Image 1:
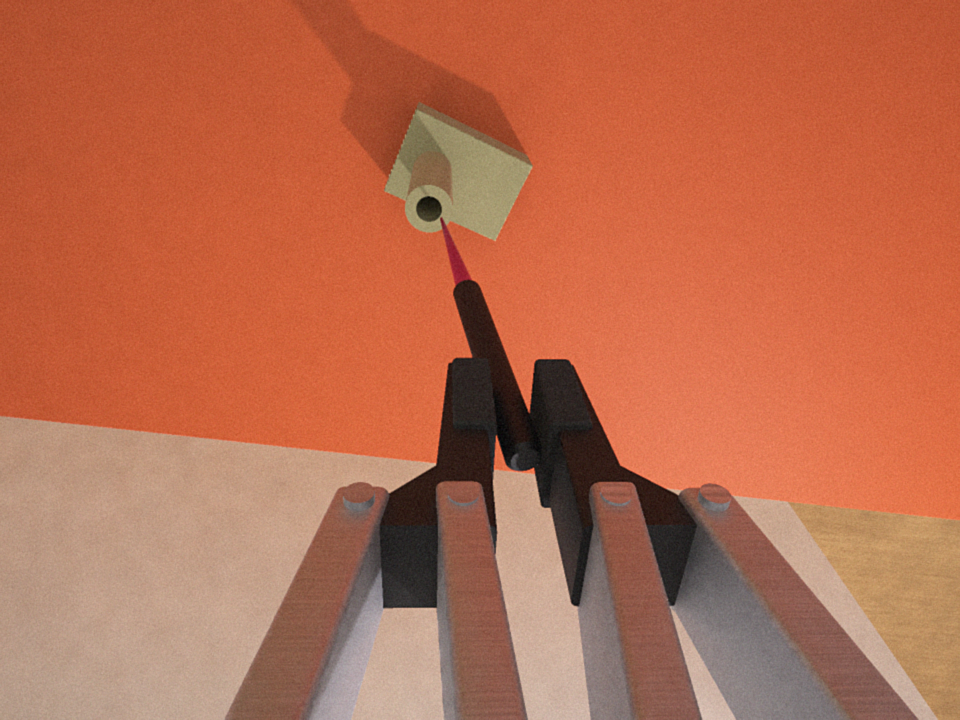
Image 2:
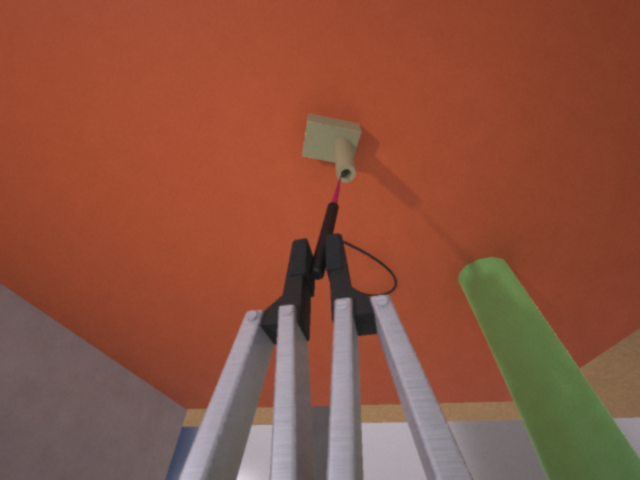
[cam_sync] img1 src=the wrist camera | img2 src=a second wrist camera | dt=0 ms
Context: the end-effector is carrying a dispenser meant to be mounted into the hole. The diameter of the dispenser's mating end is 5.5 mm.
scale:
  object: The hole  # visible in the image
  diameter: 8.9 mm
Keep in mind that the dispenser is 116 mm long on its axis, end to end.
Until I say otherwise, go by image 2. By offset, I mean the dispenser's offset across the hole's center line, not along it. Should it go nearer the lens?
No

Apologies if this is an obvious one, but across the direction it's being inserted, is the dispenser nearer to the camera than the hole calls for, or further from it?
nearer

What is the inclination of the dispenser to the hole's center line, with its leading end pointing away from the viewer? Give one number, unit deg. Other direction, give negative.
6
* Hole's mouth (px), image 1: (429, 209)
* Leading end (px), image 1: (441, 218)
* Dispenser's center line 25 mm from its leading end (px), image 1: (452, 251)
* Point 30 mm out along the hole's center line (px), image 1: (426, 237)
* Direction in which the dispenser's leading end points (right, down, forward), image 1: [-0.19, -0.58, 0.79]
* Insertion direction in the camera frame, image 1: [-0.05, -0.49, 0.87]
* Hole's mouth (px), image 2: (346, 173)
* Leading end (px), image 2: (341, 175)
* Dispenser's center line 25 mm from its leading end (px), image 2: (337, 189)
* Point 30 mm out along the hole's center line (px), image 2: (348, 193)
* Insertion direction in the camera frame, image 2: [0.00, -0.68, 0.73]
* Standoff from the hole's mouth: 4.3 mm
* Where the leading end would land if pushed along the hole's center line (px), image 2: (340, 172)
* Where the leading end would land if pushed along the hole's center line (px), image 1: (441, 215)
